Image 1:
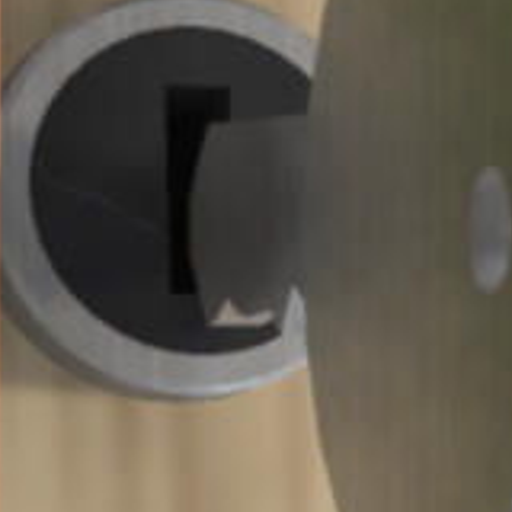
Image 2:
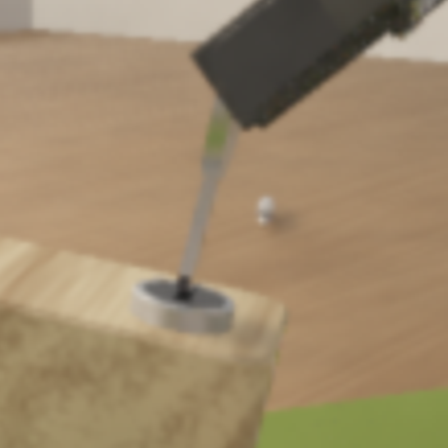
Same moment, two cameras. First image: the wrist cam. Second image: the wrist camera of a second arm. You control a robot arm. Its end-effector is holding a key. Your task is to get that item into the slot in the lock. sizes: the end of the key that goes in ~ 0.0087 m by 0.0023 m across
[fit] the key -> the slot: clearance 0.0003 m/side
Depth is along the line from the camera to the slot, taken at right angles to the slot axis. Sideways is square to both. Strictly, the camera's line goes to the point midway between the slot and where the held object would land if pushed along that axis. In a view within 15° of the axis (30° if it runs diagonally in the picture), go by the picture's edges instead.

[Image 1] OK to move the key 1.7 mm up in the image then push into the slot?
Not yet. Tilt the key's rear end 6° up in the image and 5° away from the camera, pivoting on its leading end. Then make that move, and guide it straight in.
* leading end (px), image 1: x=216, y=225
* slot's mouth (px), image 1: x=200, y=190
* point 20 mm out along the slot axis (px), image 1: x=348, y=116
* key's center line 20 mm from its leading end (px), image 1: x=349, y=228
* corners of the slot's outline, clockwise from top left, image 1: x=163, y=84, x=229, y=87, x=235, y=295, x=169, y=295
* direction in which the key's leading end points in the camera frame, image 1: [-0.50, -0.03, 0.87]
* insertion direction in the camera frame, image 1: [-0.52, 0.10, 0.84]
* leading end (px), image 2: x=183, y=289
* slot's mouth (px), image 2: x=185, y=294
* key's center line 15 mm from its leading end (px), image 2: x=205, y=204
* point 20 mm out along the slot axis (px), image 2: x=208, y=180
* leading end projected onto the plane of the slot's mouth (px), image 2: x=183, y=291
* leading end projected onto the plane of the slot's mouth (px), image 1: x=214, y=227
